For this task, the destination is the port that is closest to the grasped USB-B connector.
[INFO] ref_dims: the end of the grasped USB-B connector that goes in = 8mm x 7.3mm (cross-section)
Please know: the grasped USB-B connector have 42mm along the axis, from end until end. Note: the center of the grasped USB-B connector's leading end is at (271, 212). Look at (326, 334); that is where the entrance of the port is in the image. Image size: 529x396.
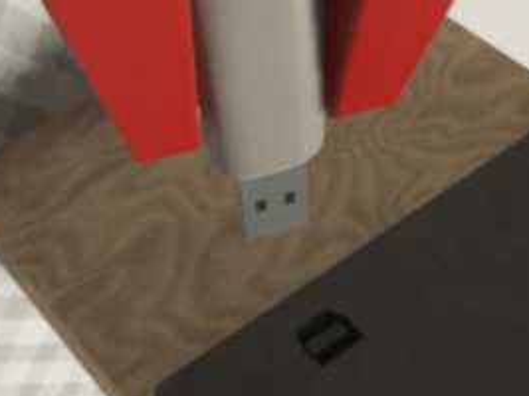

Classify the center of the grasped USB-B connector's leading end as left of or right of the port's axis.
left

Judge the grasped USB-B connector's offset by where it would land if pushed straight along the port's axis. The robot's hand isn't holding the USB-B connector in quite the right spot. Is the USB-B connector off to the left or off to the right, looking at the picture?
It's off to the left.
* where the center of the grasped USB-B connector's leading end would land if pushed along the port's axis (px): (272, 285)

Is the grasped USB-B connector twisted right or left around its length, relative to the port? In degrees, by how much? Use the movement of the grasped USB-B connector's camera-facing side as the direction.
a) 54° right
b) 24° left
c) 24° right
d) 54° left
b

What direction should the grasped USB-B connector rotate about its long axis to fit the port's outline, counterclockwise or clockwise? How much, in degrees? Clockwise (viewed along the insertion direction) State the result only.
counterclockwise, 24°

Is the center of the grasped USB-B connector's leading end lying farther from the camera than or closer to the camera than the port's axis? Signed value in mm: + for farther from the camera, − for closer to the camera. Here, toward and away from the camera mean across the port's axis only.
8.7

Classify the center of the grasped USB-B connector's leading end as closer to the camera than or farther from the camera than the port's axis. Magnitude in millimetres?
farther, 8.7 mm
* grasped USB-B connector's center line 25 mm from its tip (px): (252, 25)
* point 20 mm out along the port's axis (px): (337, 233)

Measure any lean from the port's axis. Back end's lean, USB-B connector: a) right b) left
b

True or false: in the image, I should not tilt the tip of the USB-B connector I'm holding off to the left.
False
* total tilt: 5°
